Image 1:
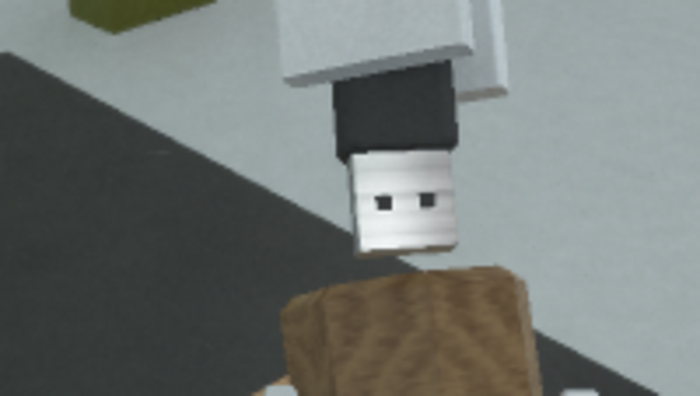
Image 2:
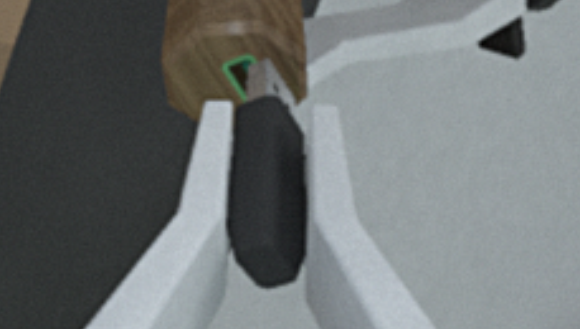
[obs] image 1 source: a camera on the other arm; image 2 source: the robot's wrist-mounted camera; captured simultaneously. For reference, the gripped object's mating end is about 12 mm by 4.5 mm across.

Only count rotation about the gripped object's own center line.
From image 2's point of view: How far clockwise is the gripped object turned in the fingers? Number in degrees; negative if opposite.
-28

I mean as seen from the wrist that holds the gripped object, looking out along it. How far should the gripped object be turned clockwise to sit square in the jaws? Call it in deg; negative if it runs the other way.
28

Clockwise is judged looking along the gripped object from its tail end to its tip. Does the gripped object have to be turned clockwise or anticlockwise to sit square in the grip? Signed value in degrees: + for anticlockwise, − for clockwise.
-28
